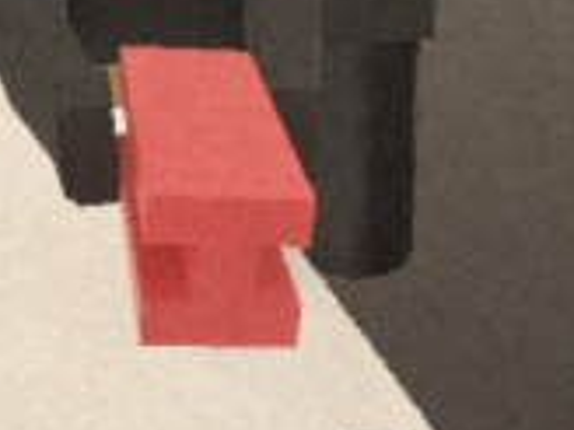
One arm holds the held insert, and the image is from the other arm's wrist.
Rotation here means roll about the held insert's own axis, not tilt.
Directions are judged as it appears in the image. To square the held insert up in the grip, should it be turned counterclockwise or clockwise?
Counterclockwise
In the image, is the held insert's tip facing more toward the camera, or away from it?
Toward
